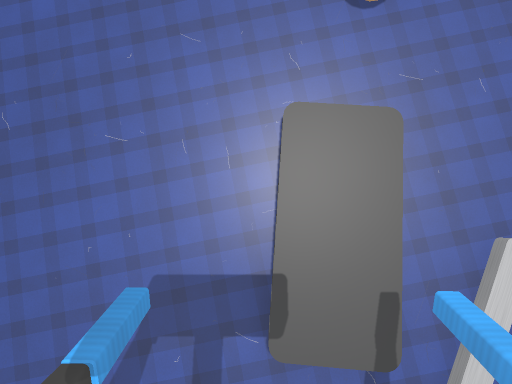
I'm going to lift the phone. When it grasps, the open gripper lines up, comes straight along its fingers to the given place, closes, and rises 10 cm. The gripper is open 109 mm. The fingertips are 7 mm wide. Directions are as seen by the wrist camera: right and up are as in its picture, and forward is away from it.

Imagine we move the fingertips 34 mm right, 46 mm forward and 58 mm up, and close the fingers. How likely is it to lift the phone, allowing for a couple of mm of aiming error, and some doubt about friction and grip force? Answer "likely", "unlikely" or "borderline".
borderline

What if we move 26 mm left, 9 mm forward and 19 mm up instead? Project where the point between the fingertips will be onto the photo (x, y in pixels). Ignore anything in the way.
(224, 245)
